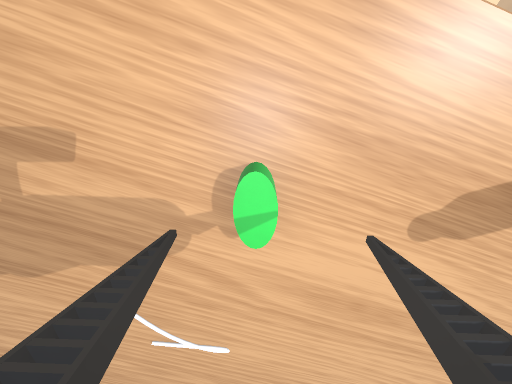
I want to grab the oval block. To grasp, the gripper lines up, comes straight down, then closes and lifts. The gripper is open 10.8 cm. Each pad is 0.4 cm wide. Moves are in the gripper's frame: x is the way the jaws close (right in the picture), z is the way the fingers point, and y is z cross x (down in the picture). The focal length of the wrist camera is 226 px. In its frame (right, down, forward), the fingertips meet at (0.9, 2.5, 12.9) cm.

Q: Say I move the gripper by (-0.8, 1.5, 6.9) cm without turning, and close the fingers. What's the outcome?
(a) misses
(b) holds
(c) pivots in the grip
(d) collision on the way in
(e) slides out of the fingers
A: b

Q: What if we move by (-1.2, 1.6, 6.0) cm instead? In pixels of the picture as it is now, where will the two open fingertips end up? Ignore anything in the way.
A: (188, 207) and (317, 211)

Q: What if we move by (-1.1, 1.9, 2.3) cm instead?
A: (175, 236) and (330, 241)

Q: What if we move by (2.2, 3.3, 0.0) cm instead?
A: (217, 277) and (390, 283)

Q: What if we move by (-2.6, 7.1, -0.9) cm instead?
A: (145, 329) and (308, 335)

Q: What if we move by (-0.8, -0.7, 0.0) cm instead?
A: (161, 222) and (354, 228)

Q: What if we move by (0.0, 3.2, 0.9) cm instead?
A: (187, 265) and (349, 271)

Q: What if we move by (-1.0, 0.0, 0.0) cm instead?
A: (159, 232) and (348, 238)

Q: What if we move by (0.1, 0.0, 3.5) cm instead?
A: (194, 204) and (346, 209)
